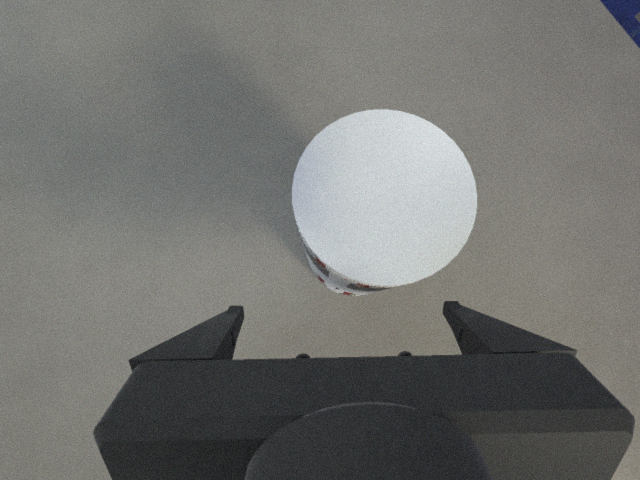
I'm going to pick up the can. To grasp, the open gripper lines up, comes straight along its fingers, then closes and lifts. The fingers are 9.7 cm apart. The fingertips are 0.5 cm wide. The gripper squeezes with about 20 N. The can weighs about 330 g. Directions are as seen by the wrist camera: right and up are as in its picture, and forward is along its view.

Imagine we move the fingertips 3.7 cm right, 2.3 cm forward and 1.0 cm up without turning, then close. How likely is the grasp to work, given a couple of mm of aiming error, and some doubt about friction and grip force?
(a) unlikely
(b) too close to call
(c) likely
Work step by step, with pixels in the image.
Open fingertips: (319, 283) and (493, 280)
Their height above the table: 4.9 cm
Way in: clear.
The fingers overlap it by 1.3 cm from their tips.
They only catch its edge, so the first finger pushes it aside.
Answer: a

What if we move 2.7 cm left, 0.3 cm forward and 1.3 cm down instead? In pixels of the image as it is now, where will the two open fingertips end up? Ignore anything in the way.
(191, 335) and (387, 331)

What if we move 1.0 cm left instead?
(224, 311) and (423, 307)
